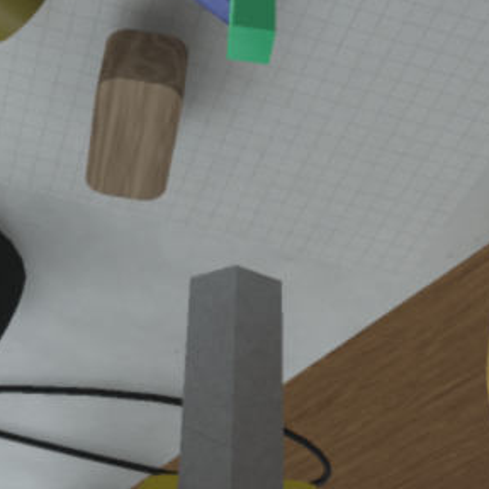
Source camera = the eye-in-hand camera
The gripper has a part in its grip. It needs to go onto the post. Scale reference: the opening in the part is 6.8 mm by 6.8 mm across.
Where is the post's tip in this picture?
[250, 45]

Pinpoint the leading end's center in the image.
[235, 291]

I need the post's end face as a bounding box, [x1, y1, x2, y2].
[226, 25, 276, 64]

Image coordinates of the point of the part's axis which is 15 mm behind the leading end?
[232, 395]

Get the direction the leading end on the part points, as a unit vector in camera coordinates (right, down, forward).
[0.05, -0.76, 0.65]

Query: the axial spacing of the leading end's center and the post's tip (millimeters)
30.7

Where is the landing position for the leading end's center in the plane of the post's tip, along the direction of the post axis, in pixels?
[243, 133]

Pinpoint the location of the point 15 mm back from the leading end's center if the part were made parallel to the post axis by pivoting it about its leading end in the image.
[231, 388]

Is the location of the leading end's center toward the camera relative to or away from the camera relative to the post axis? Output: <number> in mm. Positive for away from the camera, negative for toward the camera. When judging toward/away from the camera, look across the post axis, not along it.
+17.9

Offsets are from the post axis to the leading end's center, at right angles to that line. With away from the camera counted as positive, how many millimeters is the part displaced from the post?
17.9 mm

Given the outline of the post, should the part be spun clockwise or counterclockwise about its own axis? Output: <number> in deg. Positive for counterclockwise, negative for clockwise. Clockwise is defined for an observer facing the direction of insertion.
-7

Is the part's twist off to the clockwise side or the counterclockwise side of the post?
counterclockwise

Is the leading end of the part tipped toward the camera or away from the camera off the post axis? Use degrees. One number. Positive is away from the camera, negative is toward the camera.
-7

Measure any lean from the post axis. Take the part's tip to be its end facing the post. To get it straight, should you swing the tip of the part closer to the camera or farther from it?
farther

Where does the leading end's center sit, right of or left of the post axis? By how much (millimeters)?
0.6 mm left

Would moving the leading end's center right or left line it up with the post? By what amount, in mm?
0.6 mm right
